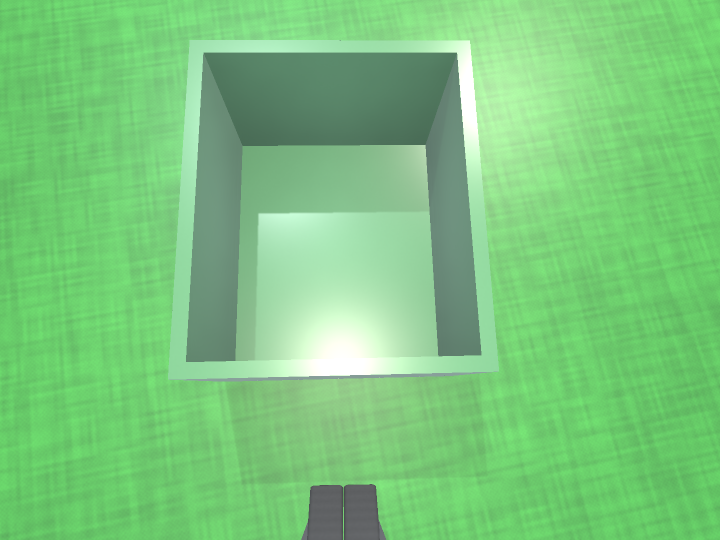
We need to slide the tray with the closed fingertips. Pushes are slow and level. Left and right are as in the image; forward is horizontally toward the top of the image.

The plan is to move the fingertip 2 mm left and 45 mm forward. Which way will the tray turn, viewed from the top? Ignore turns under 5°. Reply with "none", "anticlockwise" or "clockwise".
none

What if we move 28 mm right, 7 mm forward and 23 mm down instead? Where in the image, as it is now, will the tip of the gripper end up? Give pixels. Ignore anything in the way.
(430, 455)
